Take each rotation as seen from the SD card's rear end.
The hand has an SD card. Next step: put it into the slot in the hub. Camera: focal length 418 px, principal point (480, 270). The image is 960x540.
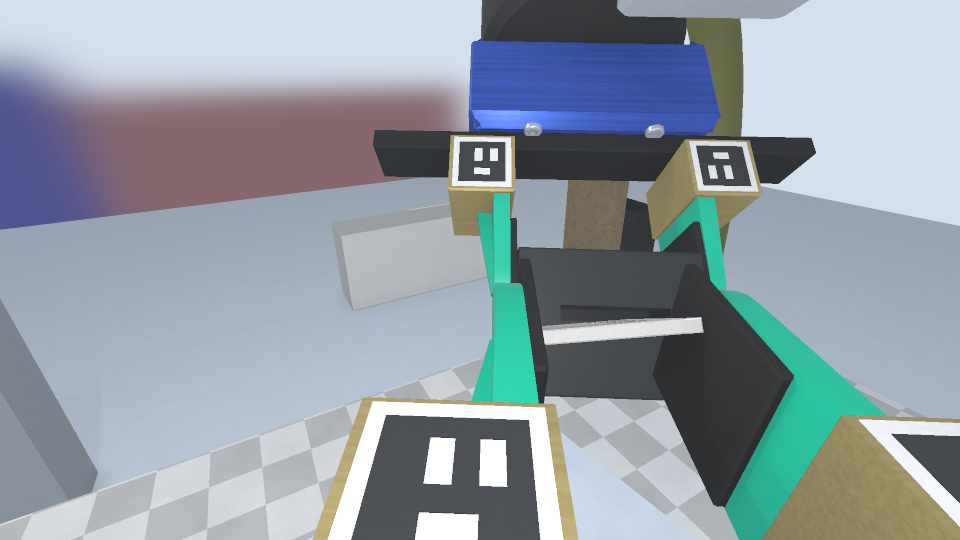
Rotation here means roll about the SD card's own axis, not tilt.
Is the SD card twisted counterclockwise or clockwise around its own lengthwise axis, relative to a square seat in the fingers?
counterclockwise
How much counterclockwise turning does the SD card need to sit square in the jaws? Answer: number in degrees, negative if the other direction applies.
-7
